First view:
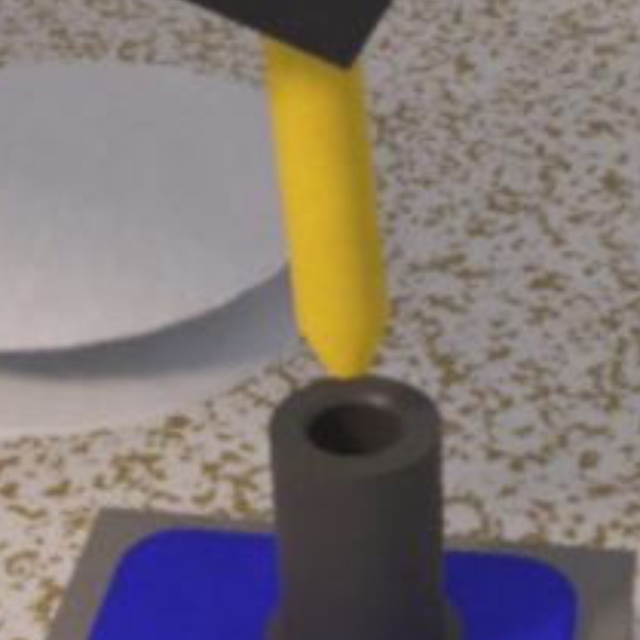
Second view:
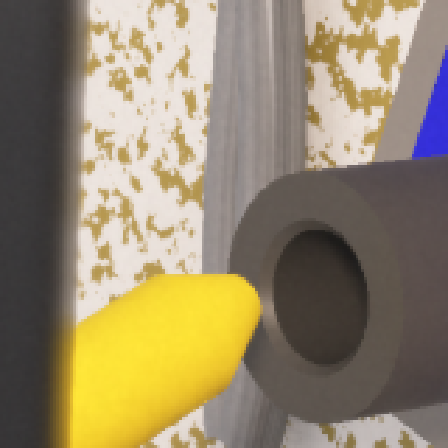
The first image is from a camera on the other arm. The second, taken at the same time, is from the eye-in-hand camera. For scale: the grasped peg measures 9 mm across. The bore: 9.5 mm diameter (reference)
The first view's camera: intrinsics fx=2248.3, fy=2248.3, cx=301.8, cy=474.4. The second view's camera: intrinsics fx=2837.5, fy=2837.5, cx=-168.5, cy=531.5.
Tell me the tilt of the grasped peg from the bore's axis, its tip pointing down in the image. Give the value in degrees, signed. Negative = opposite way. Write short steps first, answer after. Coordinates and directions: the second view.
Tip at (241, 298)
10 mm back along its center line: (136, 367)
If it were straight, that would be at (127, 315)
The difference has a component of 52.5 px down in the image
At about 15.21 px/mm, that's 52.5 / 15.21 = 3.5 mm
Its back end leans asin(3.5 / 10) = 20° that way, so its tip points up in the image
Final answer: -20
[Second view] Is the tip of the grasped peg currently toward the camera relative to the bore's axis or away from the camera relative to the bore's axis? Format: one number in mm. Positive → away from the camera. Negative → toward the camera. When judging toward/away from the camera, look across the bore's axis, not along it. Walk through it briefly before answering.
The second view: tip at (241, 298), bore at (312, 298)
The first view: tip at (350, 372), bore at (355, 424)
Let g be the gap along the axis, d the offset away from the second view's camera, and s the offset downward in the second view
s ≈ -0.7 mm
In the second view it looks 4.6 mm out along the axis: 0.73 g + 0.68 d = 4.6
In the first view it looks -0.3 mm across the axis (right is positive): 0.92 d - 0.39 s = -0.3
Solving: g = 6.9 mm, d = -0.6 mm
Final answer: -0.6
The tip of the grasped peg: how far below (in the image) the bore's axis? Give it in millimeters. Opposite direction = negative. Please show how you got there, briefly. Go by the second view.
Tip at (241, 298), bore at (312, 298)
Gap along the axis ≈ 6.9 mm
Pushed straight in, it lands at (316, 287)
Its miss has a component of 9.9 px up in the image
Scale that way ≈ 14.53 px/mm
Offset = 9.9 / 14.53 = 0.7 mm
Final answer: -0.7
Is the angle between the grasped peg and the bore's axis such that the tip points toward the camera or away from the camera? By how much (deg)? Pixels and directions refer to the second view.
Toward, 4°
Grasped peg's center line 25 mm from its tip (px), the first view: (319, 119)
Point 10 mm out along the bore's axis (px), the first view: (351, 341)
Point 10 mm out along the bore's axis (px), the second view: (202, 314)
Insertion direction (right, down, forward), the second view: [0.83, -0.15, 0.54]
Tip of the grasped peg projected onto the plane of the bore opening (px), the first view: (352, 429)
